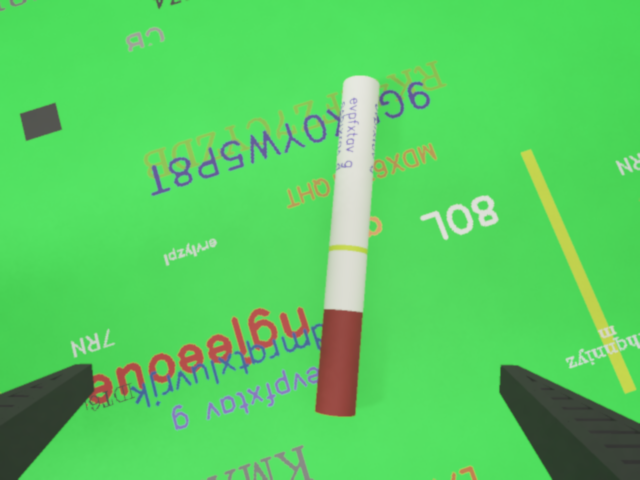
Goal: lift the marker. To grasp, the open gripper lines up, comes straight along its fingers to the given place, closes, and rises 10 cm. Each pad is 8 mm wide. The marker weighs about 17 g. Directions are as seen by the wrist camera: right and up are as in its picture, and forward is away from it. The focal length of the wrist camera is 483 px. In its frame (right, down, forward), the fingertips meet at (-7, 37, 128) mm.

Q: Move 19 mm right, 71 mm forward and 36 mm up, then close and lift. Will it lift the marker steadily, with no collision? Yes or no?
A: Yes

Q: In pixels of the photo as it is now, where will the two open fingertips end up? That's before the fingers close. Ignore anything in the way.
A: (218, 241) and (480, 240)
